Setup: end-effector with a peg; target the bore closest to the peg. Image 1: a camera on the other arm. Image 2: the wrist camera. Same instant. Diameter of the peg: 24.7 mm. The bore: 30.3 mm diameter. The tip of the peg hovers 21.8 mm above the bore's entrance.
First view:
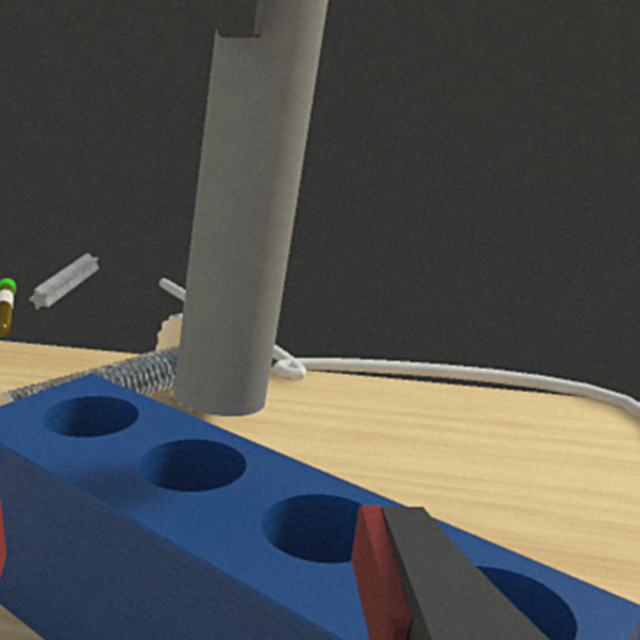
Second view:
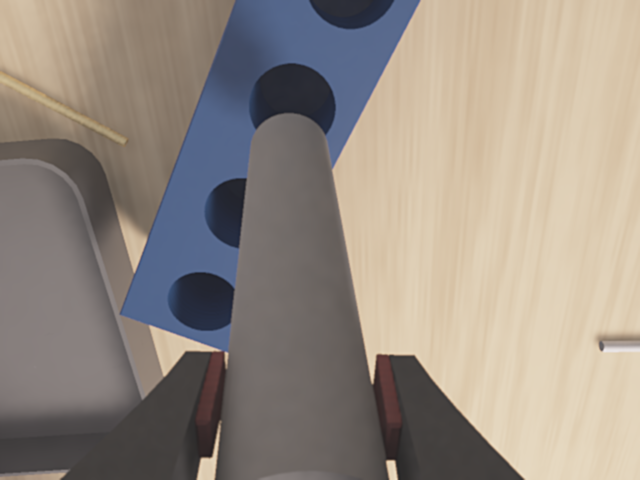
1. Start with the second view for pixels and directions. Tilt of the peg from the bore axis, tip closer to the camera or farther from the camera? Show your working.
If it were straight, the peg would be seen about 18° from end-on
It's seen about 25° from end-on
Its rear end leans 25 - 18 = 7° farther from the camera, so its tip points closer to the camera
Final answer: closer
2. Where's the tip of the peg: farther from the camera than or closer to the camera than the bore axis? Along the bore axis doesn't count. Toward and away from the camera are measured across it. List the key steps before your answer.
The second view: tip at (289, 150), bore at (292, 108)
The first view: tip at (219, 396), bore at (192, 464)
Let g be the gap along the axis, d the offset away from the second view's camera, and s the offset to the right in the second view
s ≈ 0.6 mm
In the second view it looks 13.0 mm out along the axis: 0.24 g + 0.97 d - 0.01 s = 13.0
In the first view it looks 17.6 mm out along the axis: 0.88 g - 0.22 d + 0.43 s = 17.6
Solving: g = 21.7 mm, d = 8.0 mm
Final answer: farther
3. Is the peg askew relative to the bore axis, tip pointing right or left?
left
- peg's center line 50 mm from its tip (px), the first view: (244, 212)
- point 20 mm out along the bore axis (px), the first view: (191, 398)
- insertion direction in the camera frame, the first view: [0.01, 0.95, 0.32]
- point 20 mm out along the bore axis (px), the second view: (290, 124)
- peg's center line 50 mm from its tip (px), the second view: (292, 239)
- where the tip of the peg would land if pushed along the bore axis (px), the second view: (291, 131)
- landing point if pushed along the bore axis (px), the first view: (219, 469)
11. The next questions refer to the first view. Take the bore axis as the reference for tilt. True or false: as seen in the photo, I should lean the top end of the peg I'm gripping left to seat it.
True
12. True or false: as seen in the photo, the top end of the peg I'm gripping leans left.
False
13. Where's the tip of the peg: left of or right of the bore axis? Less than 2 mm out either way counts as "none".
right
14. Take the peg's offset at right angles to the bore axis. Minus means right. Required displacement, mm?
7.5 mm
